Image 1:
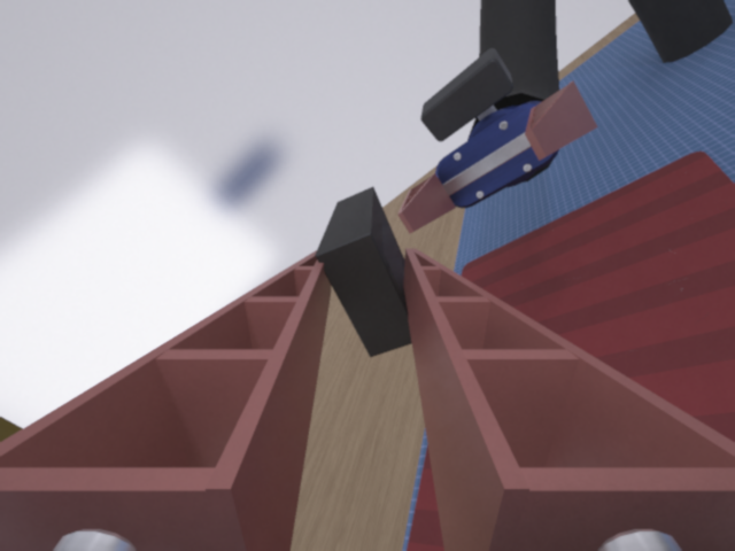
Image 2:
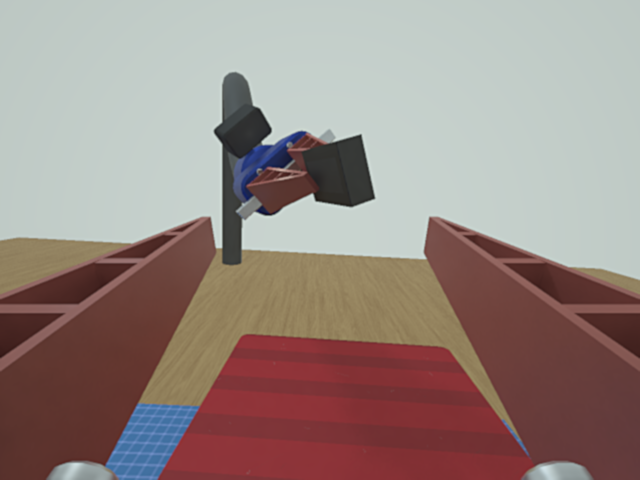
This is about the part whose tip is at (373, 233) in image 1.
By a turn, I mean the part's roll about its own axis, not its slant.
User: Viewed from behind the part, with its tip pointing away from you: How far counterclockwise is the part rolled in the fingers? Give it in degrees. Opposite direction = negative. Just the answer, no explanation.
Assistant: +24
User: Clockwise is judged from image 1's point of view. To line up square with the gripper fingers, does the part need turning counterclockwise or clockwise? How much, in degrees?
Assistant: 24 degrees clockwise
